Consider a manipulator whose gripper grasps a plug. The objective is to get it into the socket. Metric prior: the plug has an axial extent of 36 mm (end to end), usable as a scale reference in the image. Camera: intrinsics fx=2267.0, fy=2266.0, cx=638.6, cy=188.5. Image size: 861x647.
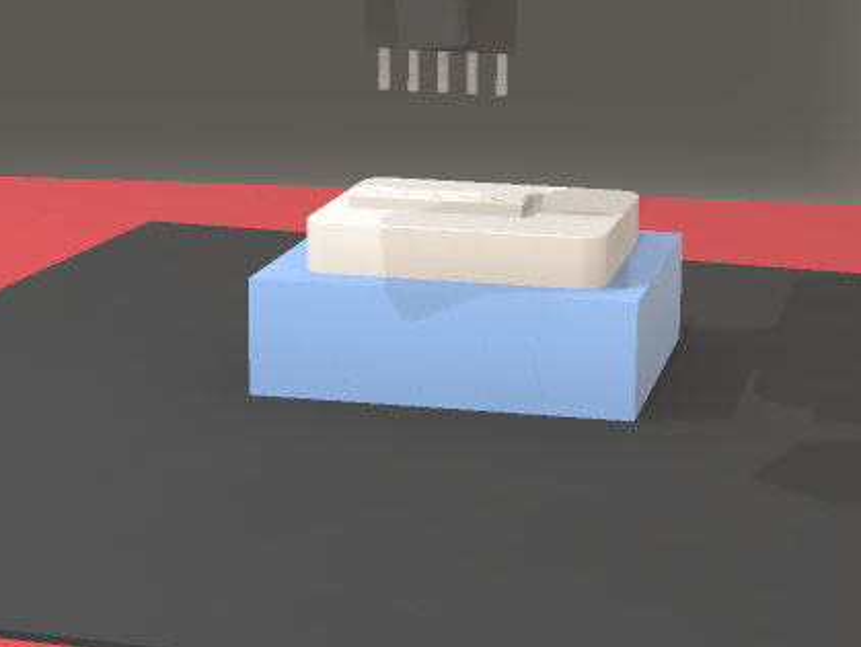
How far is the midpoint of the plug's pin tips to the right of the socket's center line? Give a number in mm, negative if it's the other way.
0
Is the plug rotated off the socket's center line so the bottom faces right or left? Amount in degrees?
0.0°
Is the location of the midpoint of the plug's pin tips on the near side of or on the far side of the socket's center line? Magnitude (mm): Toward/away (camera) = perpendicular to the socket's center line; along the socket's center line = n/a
Unclear from this view: probably between 6 mm to the near side and 7 mm to the far side. A closer look or another angle would help.
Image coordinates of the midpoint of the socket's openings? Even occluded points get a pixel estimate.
(441, 195)
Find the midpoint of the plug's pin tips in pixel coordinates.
(443, 91)
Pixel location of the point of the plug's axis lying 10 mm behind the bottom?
(443, 54)
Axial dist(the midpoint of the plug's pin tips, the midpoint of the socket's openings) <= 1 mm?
No
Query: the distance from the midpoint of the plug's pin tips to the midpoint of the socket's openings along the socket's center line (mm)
28 mm
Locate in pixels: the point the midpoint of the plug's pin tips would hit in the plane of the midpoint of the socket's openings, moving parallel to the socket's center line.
(441, 195)
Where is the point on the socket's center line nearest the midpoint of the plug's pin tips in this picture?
(442, 91)
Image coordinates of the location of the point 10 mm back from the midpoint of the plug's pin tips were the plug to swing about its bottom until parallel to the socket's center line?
(443, 54)
